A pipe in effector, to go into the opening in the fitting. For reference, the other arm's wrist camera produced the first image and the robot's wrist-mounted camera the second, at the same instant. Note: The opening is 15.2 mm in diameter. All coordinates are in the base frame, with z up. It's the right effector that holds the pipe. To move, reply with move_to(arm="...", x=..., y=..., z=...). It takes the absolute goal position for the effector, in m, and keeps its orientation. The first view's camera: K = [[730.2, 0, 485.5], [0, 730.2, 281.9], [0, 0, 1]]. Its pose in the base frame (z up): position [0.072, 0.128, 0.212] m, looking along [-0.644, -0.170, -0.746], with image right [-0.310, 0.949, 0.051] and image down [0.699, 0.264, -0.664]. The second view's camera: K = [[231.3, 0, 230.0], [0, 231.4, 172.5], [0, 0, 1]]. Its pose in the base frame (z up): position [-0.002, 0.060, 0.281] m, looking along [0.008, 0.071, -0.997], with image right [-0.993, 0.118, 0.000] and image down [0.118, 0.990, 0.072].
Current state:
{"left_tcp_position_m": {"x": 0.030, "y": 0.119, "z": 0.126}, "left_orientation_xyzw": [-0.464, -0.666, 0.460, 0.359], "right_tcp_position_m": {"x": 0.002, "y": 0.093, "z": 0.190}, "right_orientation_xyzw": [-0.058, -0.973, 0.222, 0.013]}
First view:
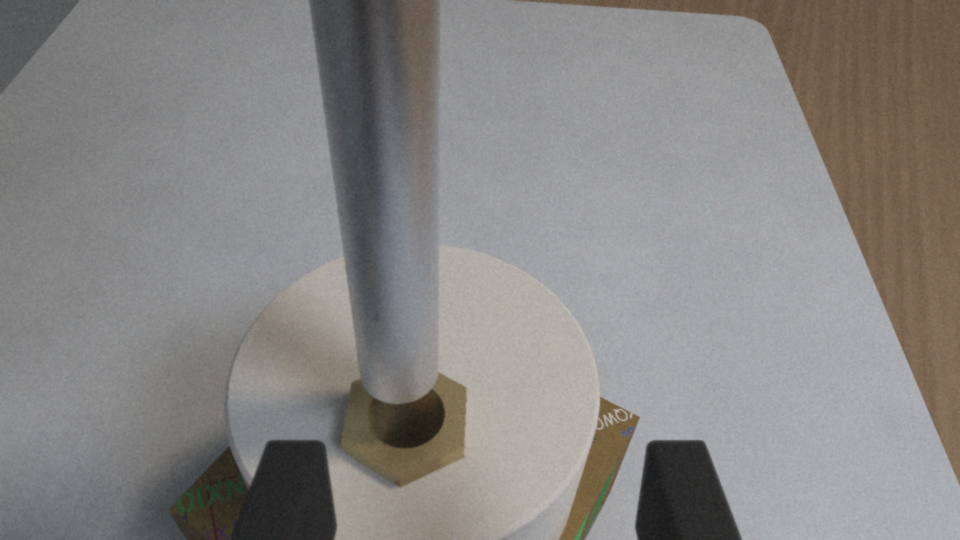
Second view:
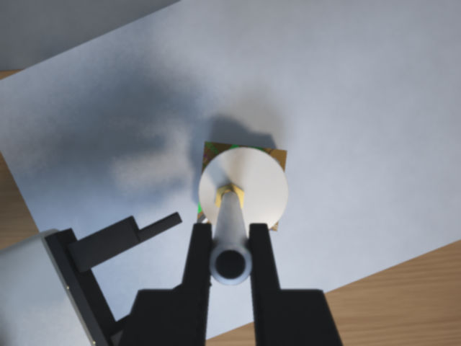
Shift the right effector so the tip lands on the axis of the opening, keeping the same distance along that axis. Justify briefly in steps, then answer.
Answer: Now at {"x": 0.002, "y": 0.093, "z": 0.190}
Move by {"x": 0.001, "y": 0.001, "z": 0.000}
x: 0.002 + 0.001 = 0.003
y: 0.093 + 0.001 = 0.094
z: 0.190 + 0.000 = 0.190
=> move_to(arm="right", x=0.003, y=0.094, z=0.190)
